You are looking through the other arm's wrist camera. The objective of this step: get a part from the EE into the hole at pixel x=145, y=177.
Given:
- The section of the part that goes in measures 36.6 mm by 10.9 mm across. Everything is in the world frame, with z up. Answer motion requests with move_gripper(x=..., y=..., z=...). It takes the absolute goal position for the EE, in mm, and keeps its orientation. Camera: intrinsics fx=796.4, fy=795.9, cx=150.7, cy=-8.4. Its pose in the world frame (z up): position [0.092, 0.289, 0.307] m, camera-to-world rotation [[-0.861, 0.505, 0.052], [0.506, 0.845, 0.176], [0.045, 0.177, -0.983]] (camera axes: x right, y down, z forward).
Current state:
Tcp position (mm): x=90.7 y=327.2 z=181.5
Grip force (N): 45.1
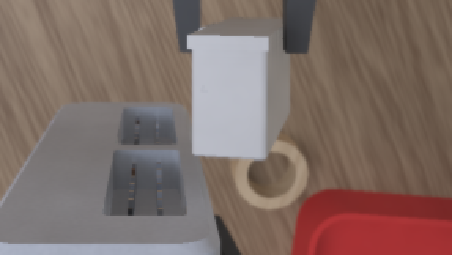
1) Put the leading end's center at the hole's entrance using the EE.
move_gripper(x=107.0, y=321.7, z=190.9)

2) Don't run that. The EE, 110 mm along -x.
move_gripper(x=-19.3, y=327.2, z=181.5)
